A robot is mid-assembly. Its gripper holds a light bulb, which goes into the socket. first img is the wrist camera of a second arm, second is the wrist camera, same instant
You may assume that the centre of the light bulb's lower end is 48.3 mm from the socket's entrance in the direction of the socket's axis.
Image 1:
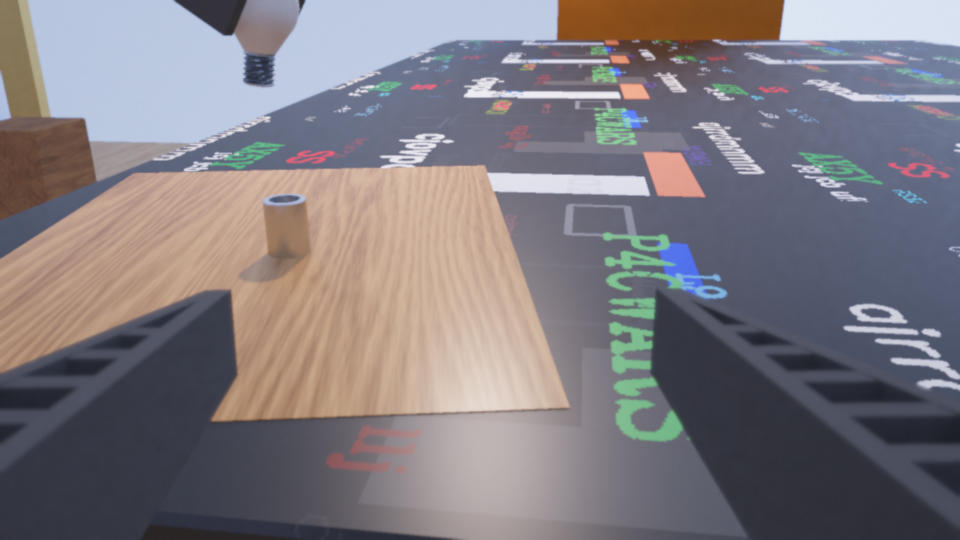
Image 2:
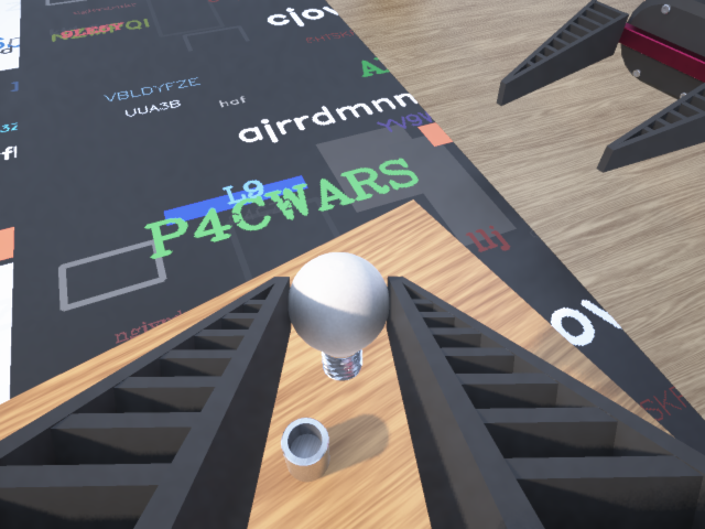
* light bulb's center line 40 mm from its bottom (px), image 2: (336, 267)
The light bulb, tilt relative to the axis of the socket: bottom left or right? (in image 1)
left
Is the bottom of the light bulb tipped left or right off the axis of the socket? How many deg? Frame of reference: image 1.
left, 8°
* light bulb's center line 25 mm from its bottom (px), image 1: (261, 14)
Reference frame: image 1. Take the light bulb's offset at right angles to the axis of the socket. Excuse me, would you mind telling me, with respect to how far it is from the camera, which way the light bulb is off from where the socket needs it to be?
Too near the camera
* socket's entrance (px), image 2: (304, 440)
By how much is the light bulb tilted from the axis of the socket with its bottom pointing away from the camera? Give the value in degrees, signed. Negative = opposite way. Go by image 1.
5
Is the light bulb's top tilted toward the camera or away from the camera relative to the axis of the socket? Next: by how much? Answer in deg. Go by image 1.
toward, 5°
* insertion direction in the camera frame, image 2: [-0.02, 0.63, 0.78]
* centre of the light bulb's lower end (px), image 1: (258, 84)
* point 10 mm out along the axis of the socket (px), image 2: (303, 431)
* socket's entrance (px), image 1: (284, 199)
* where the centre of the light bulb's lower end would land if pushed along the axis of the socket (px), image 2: (342, 423)
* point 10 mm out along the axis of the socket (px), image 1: (282, 175)
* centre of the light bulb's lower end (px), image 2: (342, 365)
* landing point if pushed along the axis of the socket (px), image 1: (271, 209)
